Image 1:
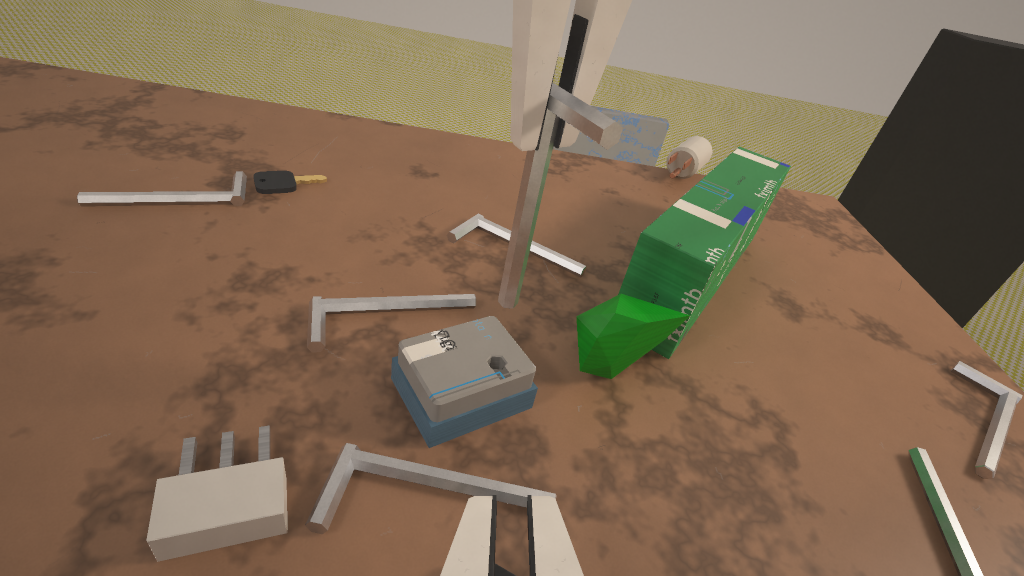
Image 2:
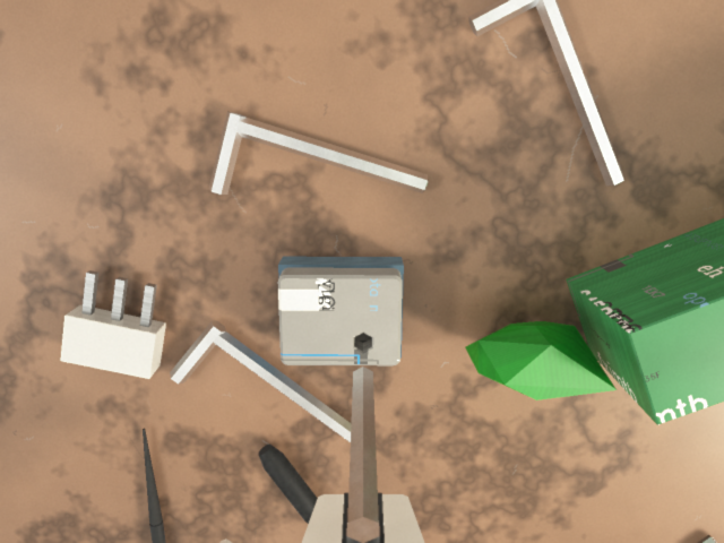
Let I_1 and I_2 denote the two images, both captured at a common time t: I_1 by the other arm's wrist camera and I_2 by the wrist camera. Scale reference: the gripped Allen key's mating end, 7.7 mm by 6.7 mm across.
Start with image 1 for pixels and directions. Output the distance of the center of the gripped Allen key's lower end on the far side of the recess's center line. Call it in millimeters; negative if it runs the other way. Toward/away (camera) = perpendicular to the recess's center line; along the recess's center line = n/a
0.7
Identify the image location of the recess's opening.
(496, 361)
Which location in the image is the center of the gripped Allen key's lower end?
(507, 303)
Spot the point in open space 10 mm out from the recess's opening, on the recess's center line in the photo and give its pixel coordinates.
(500, 344)
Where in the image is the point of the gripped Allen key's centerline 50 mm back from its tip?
(532, 184)
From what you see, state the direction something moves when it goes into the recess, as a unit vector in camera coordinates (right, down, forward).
[-0.17, 0.78, 0.60]
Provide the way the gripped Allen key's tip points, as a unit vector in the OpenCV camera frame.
[-0.17, 0.78, 0.60]
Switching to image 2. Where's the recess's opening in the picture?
(363, 342)
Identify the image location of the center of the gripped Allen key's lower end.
(363, 376)
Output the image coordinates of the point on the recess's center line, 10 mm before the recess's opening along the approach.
(363, 353)
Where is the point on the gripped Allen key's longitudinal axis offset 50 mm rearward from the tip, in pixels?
(363, 464)
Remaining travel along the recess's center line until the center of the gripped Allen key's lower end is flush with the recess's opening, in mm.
31.0 mm
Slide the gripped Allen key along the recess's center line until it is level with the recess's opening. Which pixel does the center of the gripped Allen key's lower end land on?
(363, 340)
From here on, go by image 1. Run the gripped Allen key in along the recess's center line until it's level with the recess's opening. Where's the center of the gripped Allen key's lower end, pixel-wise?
(495, 360)
